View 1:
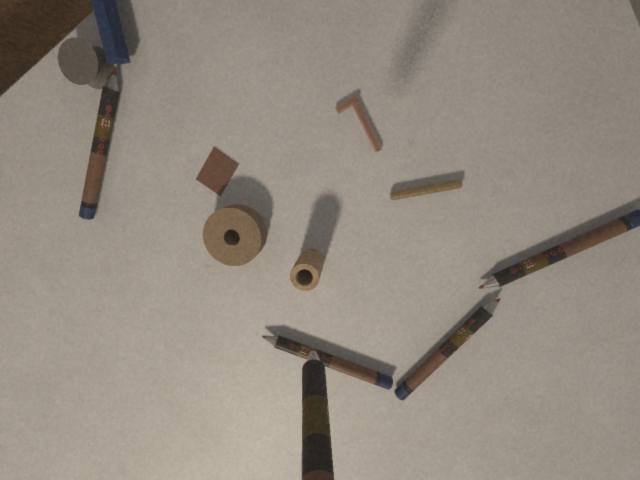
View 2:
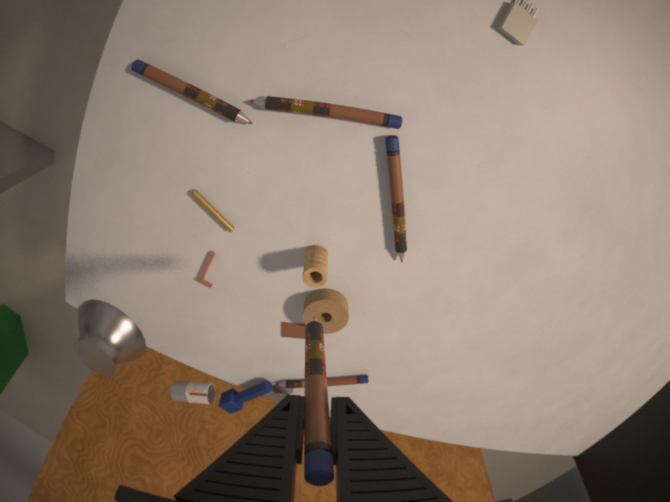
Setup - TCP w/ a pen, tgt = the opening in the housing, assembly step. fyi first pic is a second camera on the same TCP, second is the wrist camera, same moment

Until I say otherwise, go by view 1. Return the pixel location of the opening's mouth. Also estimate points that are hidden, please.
(304, 277)
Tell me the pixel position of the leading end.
(312, 348)
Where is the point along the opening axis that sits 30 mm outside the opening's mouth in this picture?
(296, 298)
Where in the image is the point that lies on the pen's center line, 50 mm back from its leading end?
(317, 465)
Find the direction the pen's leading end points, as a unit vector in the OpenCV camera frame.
[-0.05, -0.39, 0.92]
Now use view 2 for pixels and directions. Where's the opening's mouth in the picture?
(314, 277)
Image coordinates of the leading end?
(314, 317)
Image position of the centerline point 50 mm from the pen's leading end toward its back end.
(315, 376)
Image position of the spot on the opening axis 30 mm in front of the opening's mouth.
(313, 304)
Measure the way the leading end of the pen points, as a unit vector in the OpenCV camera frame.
[-0.07, -0.33, 0.94]
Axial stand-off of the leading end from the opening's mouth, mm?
60 mm
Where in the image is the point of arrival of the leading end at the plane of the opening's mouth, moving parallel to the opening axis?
(317, 259)
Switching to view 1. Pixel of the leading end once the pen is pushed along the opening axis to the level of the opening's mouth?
(324, 292)
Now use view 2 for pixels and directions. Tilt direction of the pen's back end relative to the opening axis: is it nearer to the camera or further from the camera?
Nearer
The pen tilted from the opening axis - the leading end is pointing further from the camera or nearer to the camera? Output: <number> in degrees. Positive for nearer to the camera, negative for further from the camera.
-12
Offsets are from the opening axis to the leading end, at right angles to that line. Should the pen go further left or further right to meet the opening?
left
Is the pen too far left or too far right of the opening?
right
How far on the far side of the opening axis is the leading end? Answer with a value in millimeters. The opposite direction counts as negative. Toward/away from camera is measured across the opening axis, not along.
-16
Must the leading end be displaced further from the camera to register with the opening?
Yes
